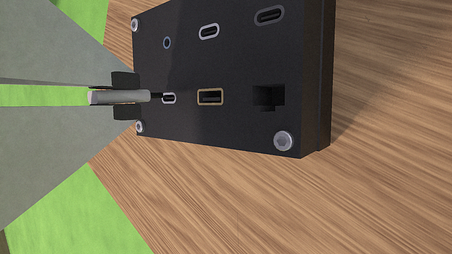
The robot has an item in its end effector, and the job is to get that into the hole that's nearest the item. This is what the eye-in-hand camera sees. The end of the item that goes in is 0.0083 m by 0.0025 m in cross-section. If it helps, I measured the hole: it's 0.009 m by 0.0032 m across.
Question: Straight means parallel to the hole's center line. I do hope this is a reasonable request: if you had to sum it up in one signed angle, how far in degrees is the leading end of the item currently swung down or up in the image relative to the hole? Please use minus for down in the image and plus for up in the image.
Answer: +2.8°
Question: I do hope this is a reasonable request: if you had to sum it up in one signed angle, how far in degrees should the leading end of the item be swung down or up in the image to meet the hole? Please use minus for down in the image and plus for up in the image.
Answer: -2.8°
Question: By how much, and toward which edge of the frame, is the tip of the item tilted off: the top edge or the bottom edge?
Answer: 2.8° toward the top edge
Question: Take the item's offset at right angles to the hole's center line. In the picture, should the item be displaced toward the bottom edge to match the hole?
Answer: Yes
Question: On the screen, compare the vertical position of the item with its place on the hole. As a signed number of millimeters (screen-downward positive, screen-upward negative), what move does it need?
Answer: +1.2 mm
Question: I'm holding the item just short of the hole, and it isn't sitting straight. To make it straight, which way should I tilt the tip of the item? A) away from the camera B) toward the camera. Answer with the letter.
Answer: A
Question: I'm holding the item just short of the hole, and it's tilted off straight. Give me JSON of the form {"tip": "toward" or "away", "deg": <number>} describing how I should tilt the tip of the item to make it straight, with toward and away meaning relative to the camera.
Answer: {"tip": "away", "deg": 3.5}
